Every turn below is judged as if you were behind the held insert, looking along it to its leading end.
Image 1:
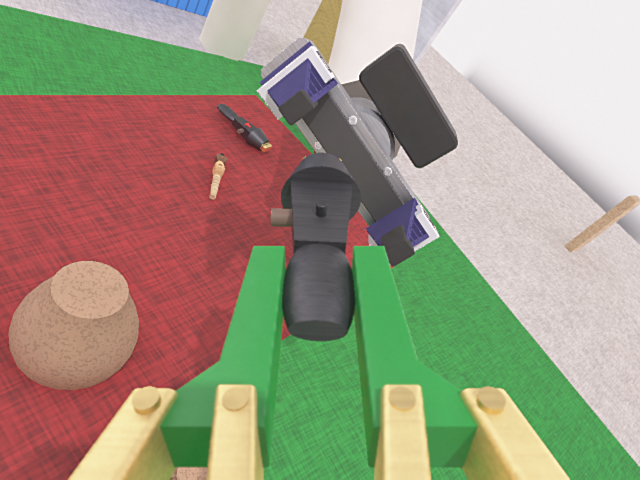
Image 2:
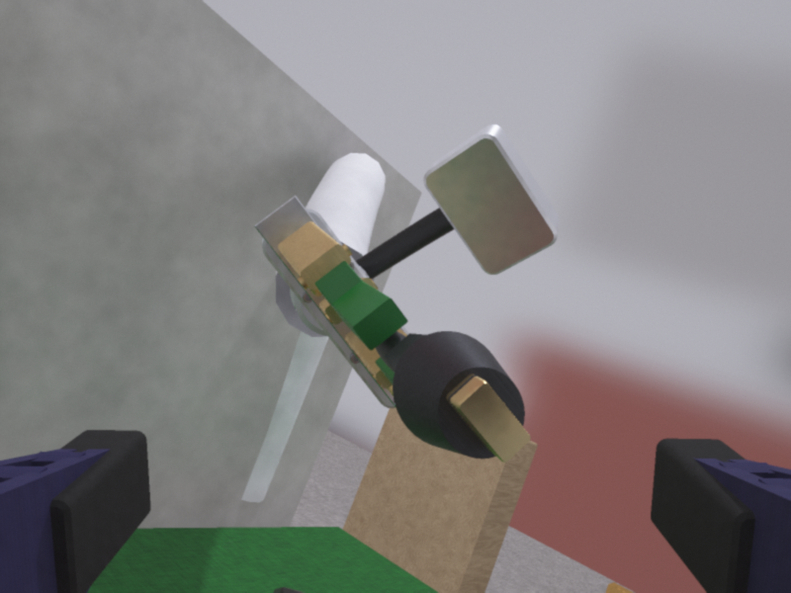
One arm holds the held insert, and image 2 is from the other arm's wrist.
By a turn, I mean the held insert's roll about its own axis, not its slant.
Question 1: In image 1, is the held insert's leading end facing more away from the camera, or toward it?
away

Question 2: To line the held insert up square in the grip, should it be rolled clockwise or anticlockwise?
anticlockwise

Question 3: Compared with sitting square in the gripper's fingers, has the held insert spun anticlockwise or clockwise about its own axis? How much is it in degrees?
clockwise, 3°
